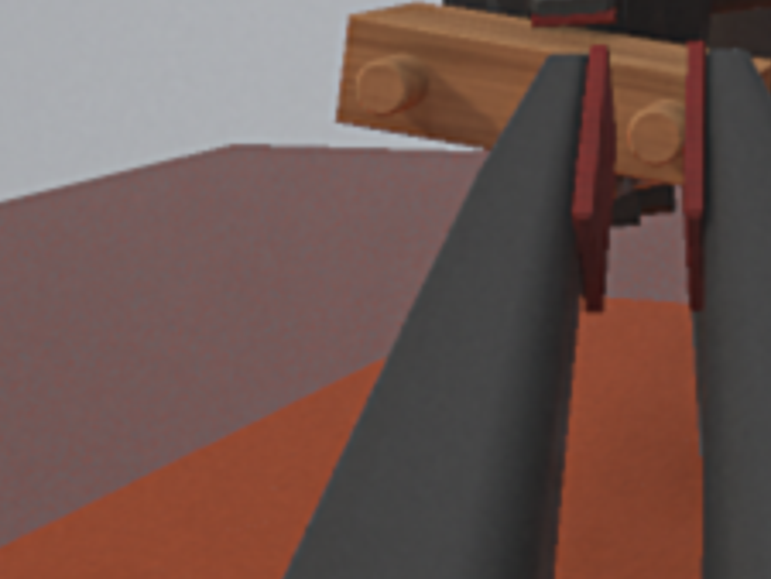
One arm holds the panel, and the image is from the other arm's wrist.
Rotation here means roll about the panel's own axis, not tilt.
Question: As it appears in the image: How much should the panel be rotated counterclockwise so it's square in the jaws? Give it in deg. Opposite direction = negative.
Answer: 12

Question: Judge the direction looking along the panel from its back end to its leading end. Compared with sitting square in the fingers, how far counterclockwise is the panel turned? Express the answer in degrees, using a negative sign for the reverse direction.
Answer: 12

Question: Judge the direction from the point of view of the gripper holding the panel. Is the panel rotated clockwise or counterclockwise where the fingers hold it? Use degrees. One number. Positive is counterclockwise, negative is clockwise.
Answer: 12

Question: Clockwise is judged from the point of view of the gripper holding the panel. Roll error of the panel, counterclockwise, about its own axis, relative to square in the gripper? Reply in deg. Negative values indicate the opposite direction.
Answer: 12
